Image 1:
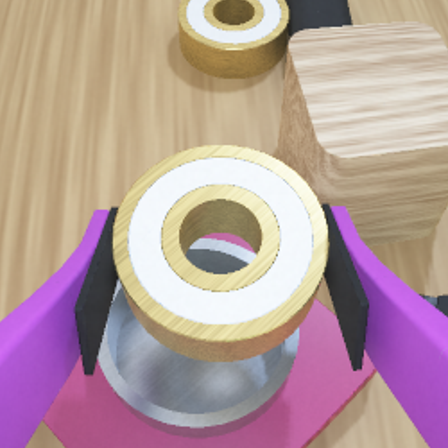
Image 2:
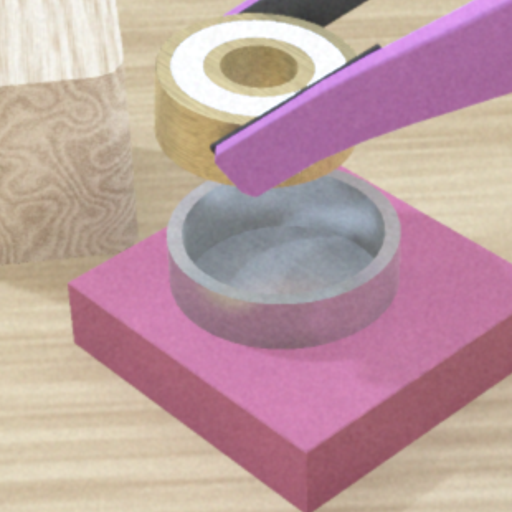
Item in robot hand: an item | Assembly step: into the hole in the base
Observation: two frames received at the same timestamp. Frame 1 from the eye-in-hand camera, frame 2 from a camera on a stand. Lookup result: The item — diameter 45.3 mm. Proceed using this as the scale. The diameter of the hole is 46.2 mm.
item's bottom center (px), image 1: (220, 266)
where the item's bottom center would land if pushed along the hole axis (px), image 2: (258, 213)
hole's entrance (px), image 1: (196, 327)
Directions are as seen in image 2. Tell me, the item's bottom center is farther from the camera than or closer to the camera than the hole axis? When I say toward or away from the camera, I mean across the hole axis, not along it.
farther
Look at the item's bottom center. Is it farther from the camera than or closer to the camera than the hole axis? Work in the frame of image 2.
farther
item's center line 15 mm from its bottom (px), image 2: (258, 71)
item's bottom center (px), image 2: (255, 128)
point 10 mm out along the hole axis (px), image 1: (194, 312)
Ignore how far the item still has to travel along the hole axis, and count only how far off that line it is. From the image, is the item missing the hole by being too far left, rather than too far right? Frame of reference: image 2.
Yes
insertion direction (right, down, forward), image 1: [-0.02, 0.59, 0.81]
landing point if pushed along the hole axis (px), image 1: (221, 307)
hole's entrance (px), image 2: (283, 230)
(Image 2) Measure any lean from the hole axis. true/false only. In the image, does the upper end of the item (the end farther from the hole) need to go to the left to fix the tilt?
true
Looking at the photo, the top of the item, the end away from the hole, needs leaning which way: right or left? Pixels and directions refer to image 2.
left
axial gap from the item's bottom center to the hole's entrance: 23.5 mm
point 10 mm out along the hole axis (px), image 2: (282, 194)
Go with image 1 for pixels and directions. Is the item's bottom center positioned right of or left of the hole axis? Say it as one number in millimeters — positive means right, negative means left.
+6.8
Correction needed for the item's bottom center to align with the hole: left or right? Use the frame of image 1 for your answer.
left
